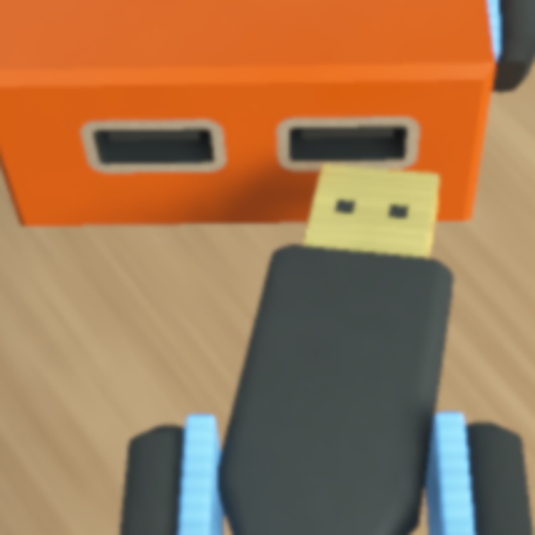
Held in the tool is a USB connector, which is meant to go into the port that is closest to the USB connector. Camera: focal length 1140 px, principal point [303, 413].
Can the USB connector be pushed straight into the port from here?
Not yet. Swing the USB connector's tail end 10° right, pivoting on its tip. Twist it 3° clockwise, as seen from its tail end. Shift the USB connector 3.2 mm left and 1.3 mm away from the camera. Then slide it straight in.

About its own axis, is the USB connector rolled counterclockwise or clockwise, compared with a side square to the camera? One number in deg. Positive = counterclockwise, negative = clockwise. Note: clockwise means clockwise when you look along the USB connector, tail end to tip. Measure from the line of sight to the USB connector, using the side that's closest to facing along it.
+8

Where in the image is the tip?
[380, 183]

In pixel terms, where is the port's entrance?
[347, 144]

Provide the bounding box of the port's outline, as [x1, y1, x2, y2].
[287, 125, 408, 162]

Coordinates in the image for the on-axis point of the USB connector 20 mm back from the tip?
[349, 339]

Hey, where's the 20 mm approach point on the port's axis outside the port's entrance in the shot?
[351, 292]

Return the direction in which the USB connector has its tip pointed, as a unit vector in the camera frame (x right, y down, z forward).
[0.18, -0.83, 0.52]

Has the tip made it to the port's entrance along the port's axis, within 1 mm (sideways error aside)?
No

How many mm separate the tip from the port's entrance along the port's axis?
7.1 mm

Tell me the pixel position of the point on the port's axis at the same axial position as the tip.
[349, 193]

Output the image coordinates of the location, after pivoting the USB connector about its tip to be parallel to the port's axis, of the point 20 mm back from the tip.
[387, 342]

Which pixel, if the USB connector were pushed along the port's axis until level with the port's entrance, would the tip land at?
[377, 133]
